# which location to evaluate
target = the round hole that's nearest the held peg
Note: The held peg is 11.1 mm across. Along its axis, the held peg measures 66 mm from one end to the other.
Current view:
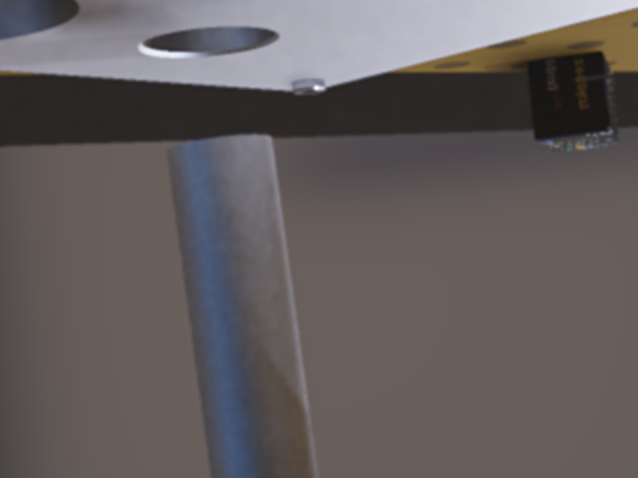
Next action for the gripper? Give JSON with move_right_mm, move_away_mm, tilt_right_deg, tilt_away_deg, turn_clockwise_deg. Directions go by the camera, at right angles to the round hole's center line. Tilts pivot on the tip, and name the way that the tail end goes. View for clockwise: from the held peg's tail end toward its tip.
{"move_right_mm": 0.0, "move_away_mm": 0.9, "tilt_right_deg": -2, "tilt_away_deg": 0, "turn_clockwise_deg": 0}
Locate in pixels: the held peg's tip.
[219, 144]
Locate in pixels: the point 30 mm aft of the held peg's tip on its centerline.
[257, 427]
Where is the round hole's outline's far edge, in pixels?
[210, 55]
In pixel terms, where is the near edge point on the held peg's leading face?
[218, 137]
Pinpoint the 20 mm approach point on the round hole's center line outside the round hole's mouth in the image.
[227, 230]
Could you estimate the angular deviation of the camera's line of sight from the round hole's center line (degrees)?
78°
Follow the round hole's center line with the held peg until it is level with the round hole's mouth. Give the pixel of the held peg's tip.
[208, 40]
